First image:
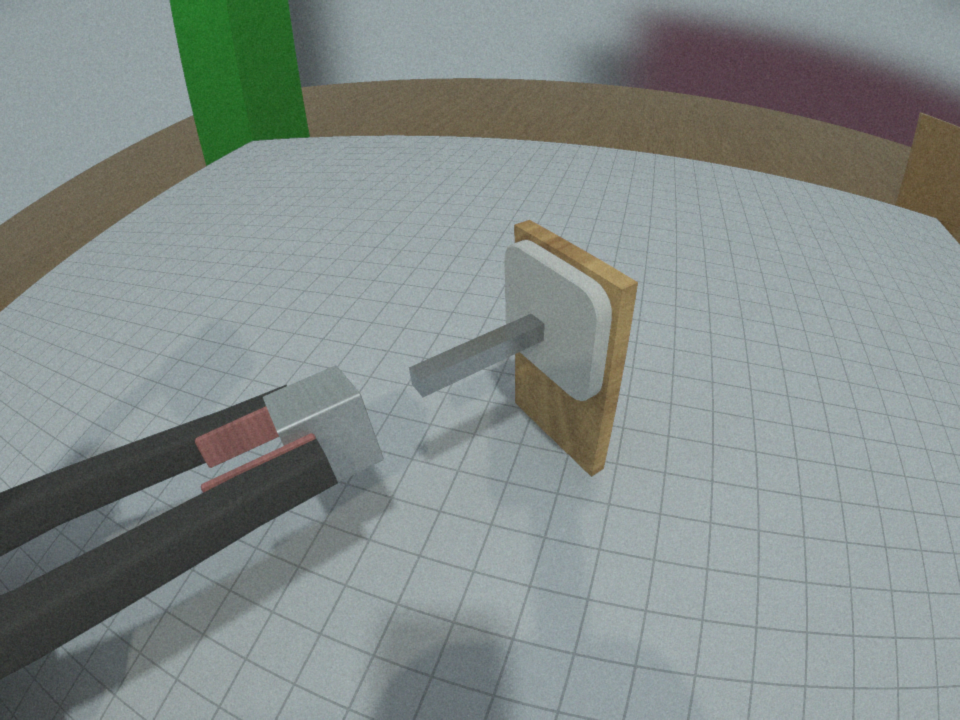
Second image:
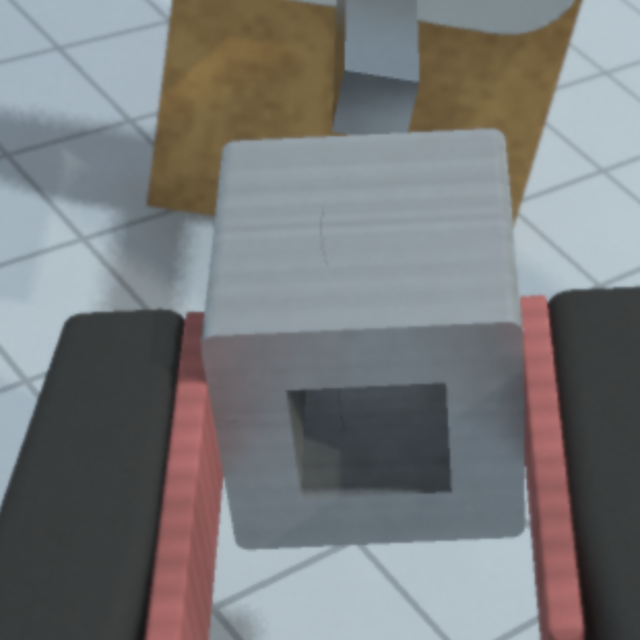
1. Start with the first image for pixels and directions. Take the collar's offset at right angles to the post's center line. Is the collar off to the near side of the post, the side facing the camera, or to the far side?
far
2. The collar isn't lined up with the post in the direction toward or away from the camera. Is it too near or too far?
Too far
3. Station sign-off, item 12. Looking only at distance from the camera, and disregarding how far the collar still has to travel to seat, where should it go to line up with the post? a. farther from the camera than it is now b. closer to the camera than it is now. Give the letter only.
b
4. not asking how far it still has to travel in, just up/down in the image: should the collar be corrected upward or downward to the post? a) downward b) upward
b
